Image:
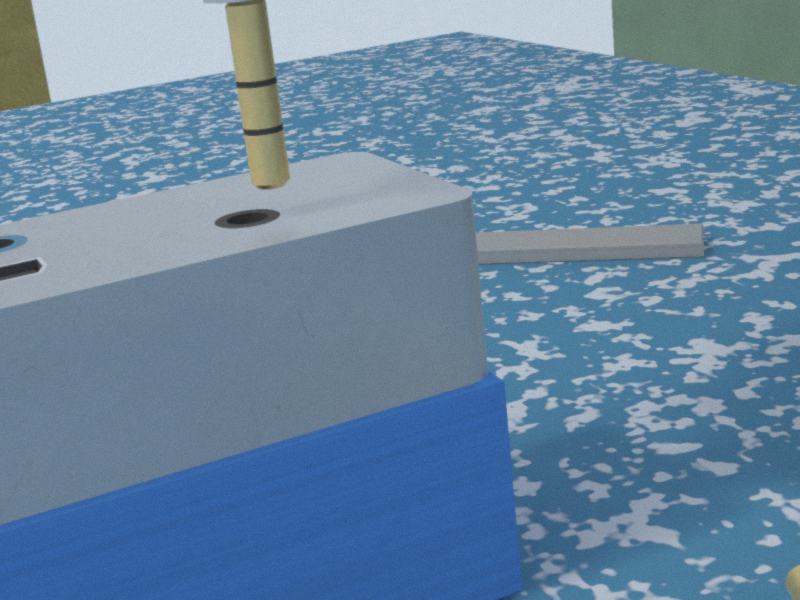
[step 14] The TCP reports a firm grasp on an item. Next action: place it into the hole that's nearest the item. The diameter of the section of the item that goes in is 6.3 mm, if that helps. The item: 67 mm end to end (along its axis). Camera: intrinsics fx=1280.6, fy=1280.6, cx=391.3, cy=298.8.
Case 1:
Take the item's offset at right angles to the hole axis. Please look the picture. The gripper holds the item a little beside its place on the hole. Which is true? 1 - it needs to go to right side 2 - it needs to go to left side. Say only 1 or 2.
2
